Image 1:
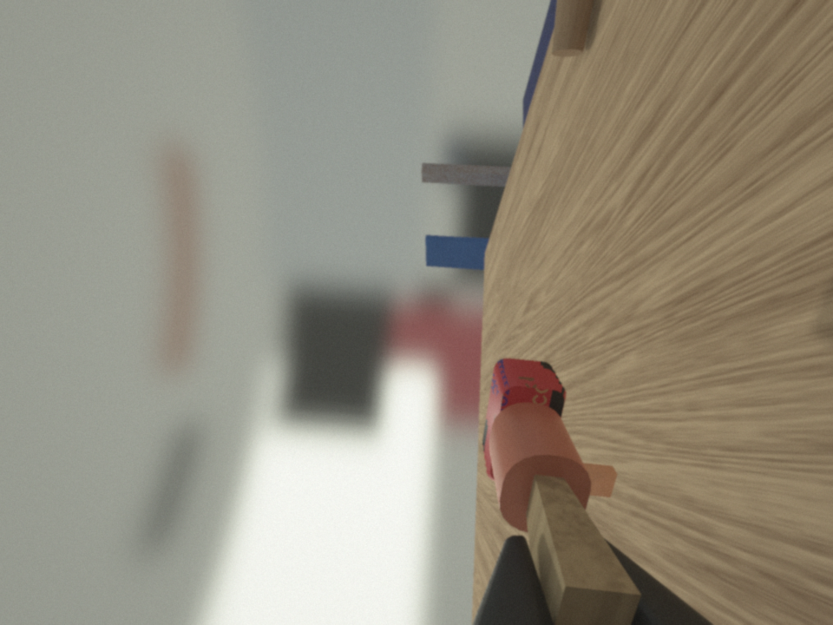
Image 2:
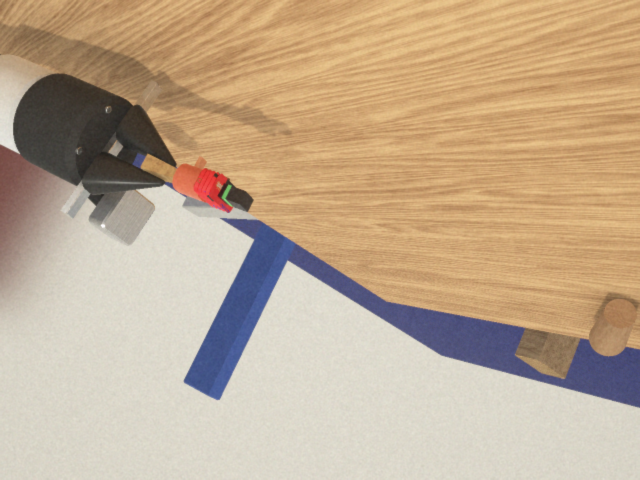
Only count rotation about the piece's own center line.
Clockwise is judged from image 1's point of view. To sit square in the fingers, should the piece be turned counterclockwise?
Yes

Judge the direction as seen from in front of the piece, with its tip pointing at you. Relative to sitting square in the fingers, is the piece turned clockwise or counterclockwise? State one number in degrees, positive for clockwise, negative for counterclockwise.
-4

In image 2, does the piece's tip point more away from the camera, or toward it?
Toward

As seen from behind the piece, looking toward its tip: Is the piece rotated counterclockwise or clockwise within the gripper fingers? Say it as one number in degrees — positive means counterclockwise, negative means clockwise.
-4
